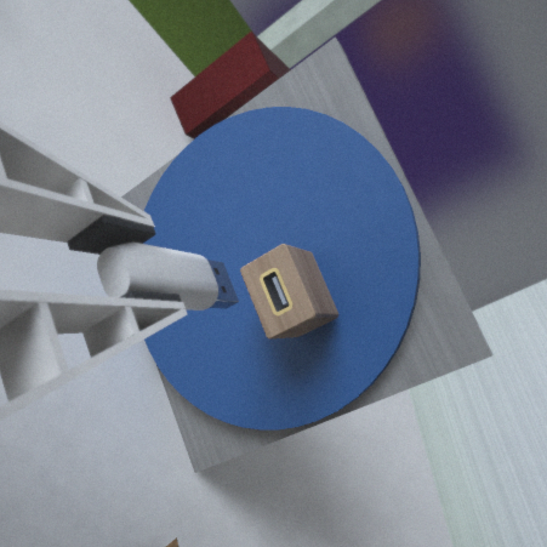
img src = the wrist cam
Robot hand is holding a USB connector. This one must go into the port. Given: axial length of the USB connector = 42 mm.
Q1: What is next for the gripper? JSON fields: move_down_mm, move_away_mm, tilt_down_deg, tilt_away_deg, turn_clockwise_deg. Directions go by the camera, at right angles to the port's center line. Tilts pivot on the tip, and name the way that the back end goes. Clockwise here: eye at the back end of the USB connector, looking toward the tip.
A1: {"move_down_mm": 0.2, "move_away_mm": 0.2, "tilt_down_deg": 0, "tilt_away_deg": 0, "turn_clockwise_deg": 0}
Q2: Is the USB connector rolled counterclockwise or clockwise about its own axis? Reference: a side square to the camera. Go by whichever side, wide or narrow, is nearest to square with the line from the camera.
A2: counterclockwise
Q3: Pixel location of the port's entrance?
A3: [275, 291]
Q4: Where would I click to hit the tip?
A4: [225, 285]
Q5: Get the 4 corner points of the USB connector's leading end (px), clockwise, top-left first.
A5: [211, 269], [223, 262], [239, 301], [226, 309]
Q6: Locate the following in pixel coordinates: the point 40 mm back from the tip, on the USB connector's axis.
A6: [120, 273]
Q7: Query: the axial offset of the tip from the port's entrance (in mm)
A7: 31.3 mm
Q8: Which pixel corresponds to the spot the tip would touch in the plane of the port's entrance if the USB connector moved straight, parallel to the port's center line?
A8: [276, 291]
